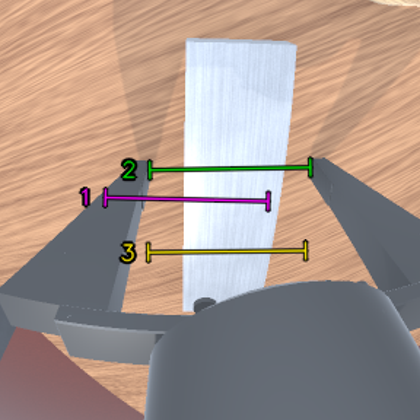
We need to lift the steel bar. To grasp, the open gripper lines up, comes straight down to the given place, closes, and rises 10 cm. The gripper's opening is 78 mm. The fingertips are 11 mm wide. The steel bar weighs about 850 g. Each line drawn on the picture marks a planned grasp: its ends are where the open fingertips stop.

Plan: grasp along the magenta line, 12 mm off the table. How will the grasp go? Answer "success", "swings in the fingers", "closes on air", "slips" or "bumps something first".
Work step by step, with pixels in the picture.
Open fingertips: (105, 197) and (268, 201)
Way in: a finger hits the steel bar at (269, 214).
Answer: bumps something first
